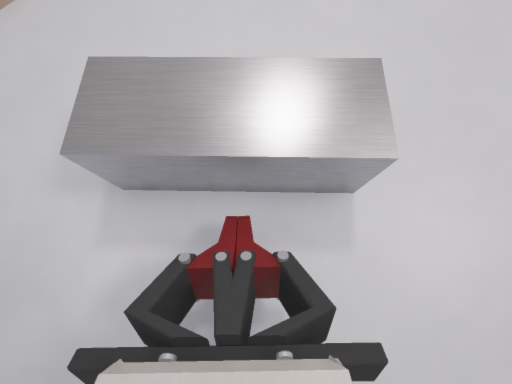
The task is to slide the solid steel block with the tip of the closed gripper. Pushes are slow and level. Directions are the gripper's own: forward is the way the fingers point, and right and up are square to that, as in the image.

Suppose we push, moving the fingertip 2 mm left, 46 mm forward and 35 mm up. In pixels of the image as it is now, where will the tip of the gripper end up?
(236, 137)

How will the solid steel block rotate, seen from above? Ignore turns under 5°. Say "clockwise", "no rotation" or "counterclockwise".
no rotation

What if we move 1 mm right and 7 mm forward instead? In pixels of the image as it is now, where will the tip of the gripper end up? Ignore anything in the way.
(241, 223)
